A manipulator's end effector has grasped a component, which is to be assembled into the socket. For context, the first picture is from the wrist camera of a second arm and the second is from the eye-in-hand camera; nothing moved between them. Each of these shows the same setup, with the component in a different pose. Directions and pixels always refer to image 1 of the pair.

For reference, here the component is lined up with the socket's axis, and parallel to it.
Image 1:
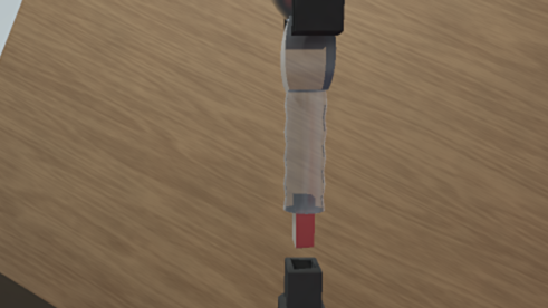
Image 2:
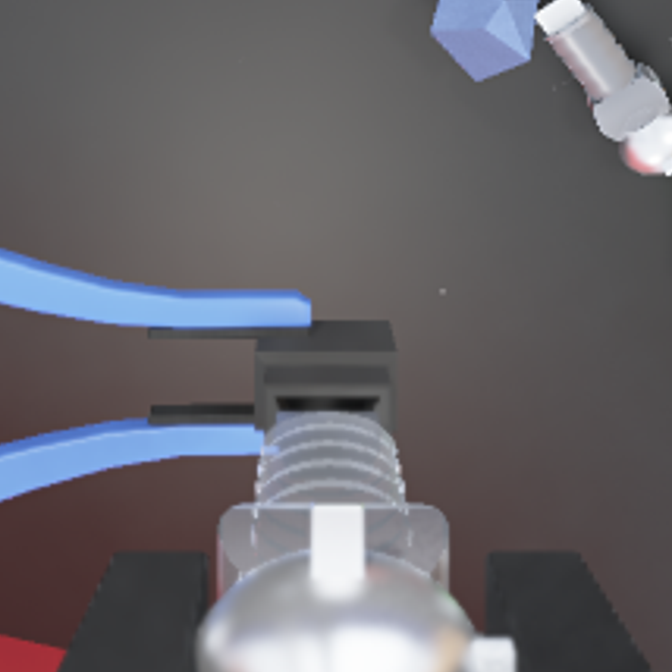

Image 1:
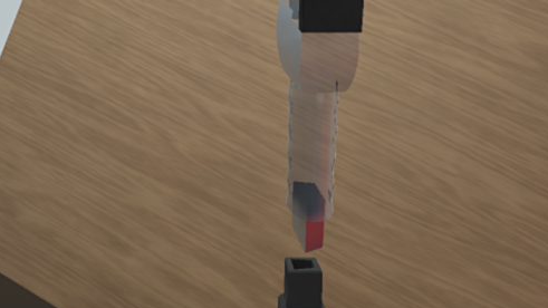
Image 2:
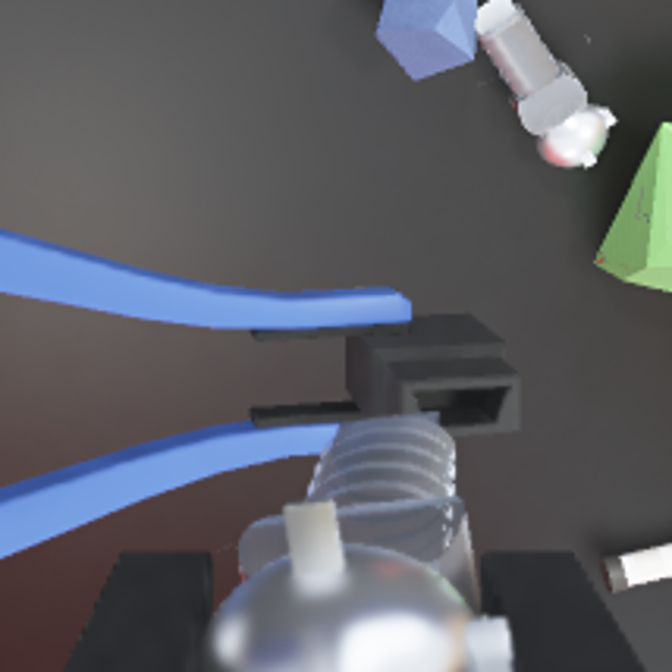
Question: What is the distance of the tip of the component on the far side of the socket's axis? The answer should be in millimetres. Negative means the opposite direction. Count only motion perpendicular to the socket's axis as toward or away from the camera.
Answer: -11
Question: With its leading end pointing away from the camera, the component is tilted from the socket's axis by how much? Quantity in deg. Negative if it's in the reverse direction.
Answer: 18

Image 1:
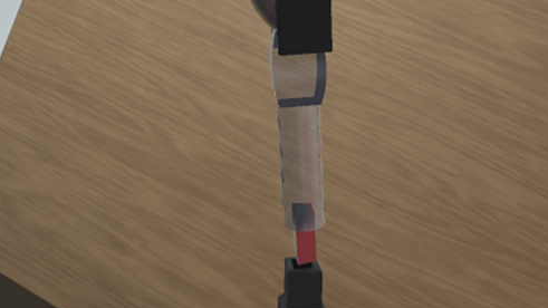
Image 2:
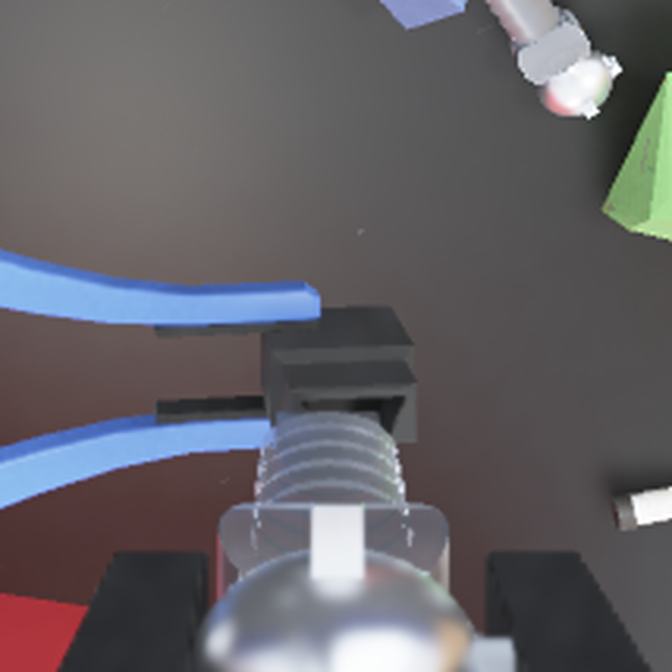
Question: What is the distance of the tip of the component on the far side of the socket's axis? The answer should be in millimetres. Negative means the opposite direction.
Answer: -4
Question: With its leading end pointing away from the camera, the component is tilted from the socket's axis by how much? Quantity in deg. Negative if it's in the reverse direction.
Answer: 7

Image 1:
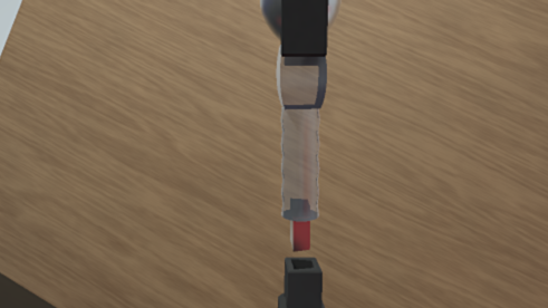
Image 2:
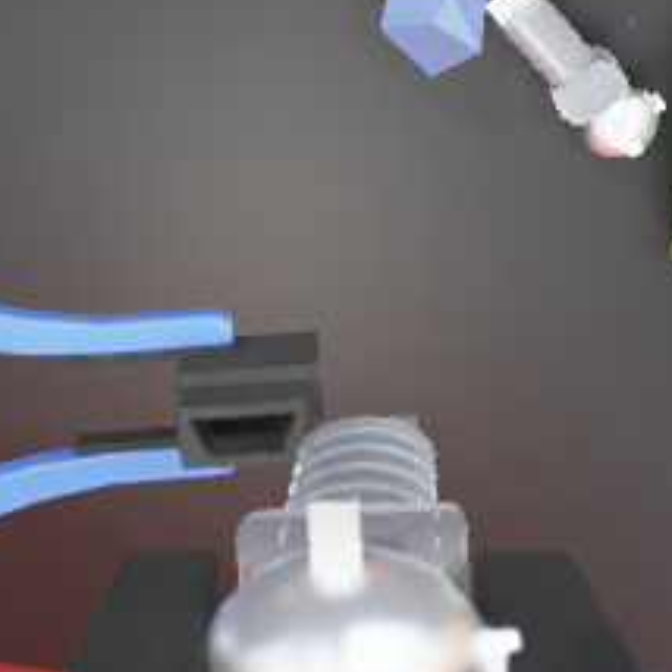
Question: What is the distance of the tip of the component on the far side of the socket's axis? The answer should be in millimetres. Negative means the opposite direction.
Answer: 15
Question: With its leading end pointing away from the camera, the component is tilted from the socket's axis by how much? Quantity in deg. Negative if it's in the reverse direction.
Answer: 4

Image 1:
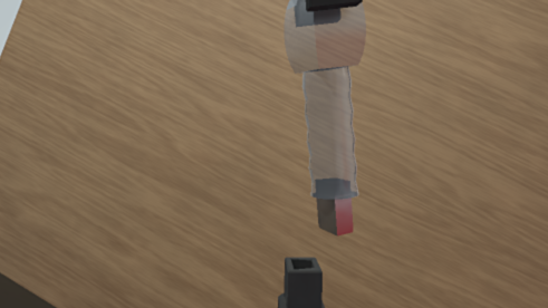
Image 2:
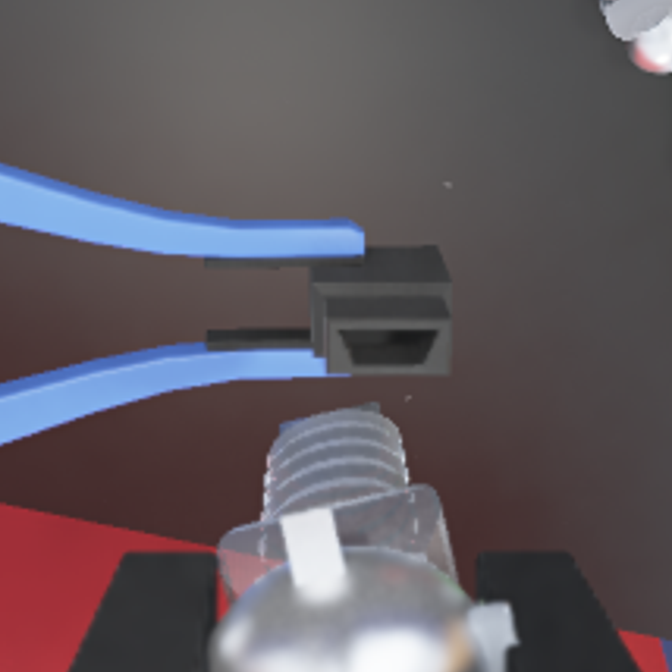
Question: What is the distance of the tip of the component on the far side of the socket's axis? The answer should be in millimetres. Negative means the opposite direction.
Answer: -7
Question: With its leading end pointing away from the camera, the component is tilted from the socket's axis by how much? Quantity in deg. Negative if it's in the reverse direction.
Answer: 2

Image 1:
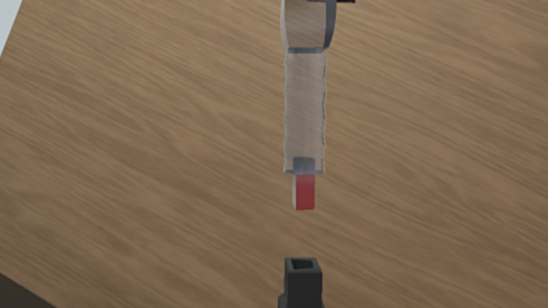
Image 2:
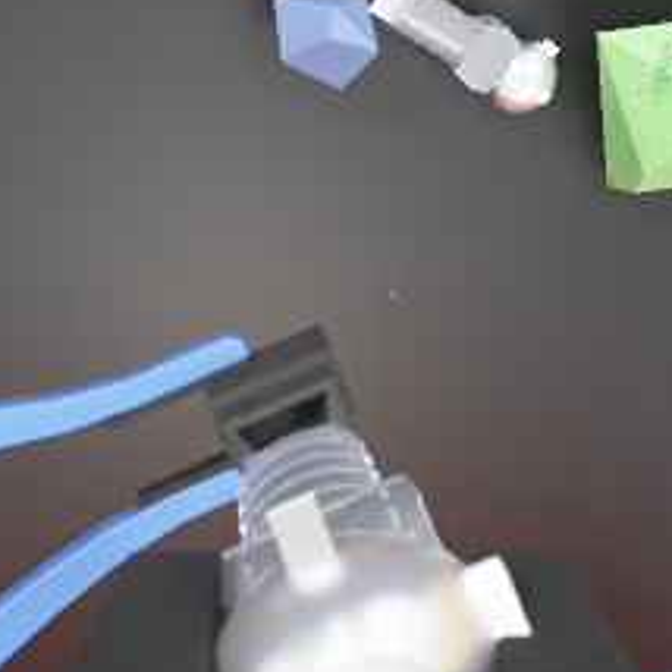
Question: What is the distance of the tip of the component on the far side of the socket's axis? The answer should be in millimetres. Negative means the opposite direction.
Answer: 0
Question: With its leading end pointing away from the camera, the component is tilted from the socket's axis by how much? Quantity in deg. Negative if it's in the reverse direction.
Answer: 0
